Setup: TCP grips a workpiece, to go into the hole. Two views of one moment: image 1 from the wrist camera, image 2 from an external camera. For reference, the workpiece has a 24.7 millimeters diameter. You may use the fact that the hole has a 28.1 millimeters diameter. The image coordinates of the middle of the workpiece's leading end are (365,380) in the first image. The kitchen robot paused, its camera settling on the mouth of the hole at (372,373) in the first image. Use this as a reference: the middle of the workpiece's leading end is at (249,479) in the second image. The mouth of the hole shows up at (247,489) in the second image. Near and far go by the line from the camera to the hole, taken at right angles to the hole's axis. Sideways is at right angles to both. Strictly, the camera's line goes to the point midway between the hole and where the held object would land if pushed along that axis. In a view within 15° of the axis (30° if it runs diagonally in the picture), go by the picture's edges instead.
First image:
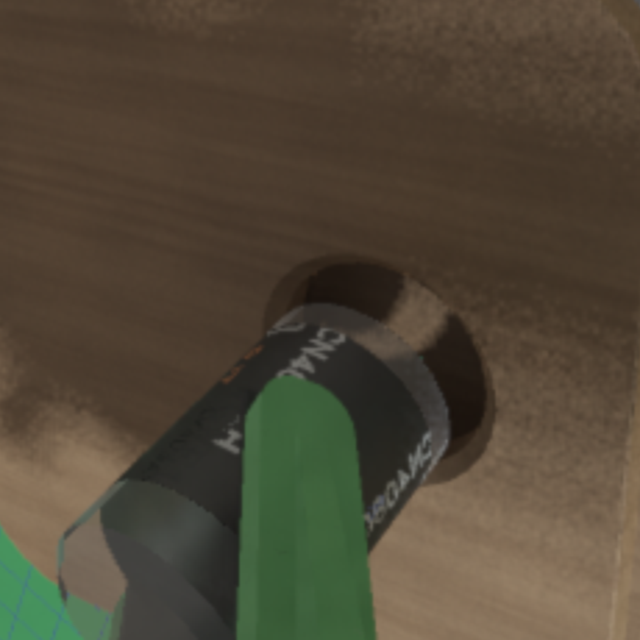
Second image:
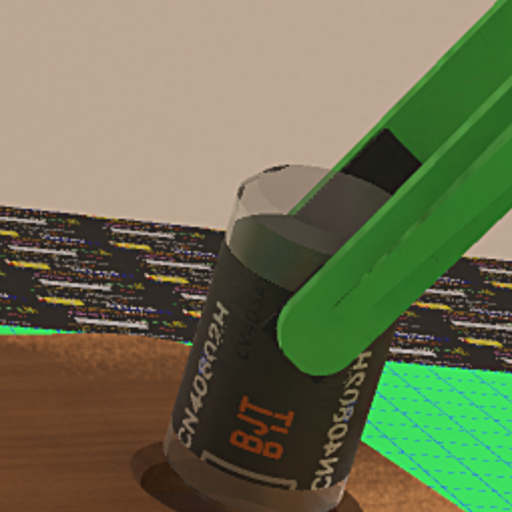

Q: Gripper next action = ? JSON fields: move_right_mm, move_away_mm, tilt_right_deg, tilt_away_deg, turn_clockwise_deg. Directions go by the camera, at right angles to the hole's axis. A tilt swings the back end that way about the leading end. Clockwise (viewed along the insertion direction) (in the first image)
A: {"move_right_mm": 0.0, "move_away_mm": -0.1, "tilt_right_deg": -1, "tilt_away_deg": -8, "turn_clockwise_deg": 0}
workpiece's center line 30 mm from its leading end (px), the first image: (213,555)
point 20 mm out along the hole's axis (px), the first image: (285,467)
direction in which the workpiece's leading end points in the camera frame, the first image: [0.56, -0.46, 0.69]
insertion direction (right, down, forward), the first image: [0.52, -0.36, 0.77]
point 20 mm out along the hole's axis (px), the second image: (283,350)
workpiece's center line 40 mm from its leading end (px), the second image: (332,213)
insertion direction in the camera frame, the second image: [-0.24, 0.95, 0.21]
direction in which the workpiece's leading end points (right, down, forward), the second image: [-0.27, 0.90, 0.33]
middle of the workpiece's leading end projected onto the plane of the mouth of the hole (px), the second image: (246,490)
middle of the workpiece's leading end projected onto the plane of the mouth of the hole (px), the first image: (371,374)
